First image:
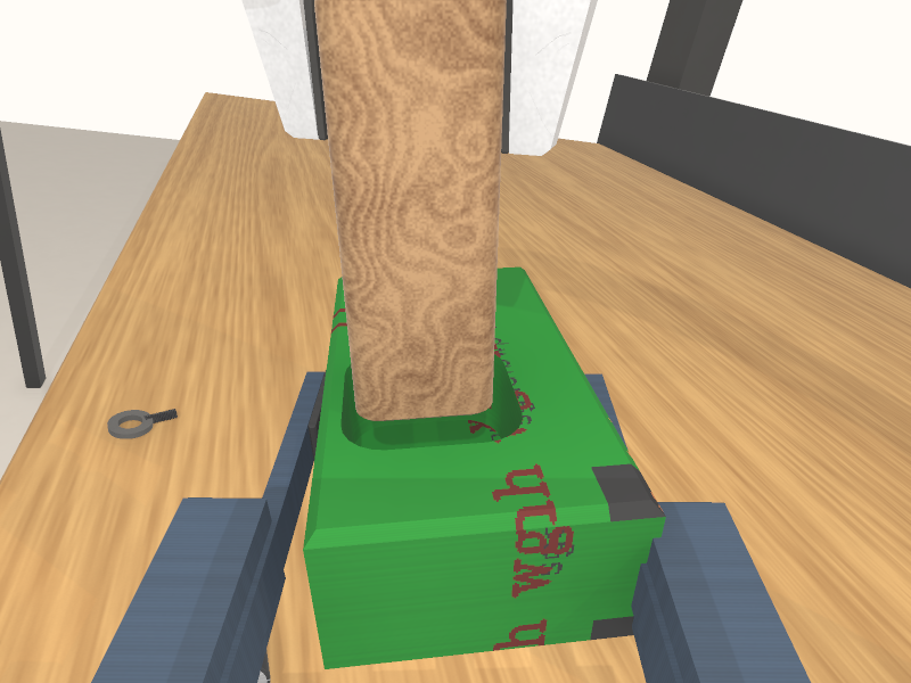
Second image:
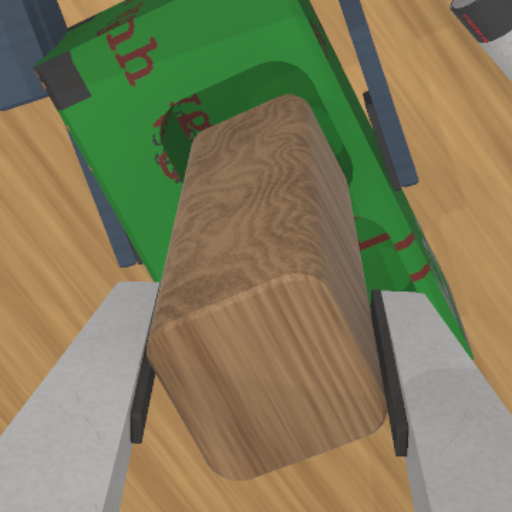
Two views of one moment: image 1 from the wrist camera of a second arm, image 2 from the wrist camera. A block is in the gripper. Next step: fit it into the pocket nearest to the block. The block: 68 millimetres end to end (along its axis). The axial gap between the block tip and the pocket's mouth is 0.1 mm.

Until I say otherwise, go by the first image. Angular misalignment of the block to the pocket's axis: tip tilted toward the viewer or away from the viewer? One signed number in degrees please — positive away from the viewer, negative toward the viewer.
0
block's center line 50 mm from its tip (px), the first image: (412, 125)
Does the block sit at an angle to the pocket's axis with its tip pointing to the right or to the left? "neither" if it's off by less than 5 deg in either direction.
neither
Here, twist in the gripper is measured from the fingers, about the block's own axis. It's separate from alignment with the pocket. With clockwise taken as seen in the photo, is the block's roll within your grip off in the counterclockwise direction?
Yes
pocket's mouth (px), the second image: (256, 152)
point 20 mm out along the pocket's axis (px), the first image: (426, 301)
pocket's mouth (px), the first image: (428, 392)
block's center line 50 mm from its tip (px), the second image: (267, 304)
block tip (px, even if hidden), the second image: (269, 166)
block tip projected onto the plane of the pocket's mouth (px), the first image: (421, 382)
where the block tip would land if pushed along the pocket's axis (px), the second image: (269, 166)
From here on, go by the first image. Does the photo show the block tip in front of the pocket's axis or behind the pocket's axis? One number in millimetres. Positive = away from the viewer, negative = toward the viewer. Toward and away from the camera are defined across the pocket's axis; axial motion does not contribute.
3.7
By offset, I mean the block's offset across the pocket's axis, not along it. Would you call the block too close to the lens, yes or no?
No
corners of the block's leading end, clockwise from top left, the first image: (361, 354), (473, 347), (492, 413), (358, 422)
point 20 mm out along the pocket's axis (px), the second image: (254, 197)
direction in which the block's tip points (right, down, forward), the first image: [0.00, 0.87, 0.49]
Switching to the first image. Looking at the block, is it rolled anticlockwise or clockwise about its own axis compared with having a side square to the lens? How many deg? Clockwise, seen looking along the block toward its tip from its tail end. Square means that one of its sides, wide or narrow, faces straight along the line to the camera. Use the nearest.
anticlockwise, 3 deg
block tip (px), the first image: (421, 381)
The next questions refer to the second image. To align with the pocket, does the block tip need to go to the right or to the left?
left
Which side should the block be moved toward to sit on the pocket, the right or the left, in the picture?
left
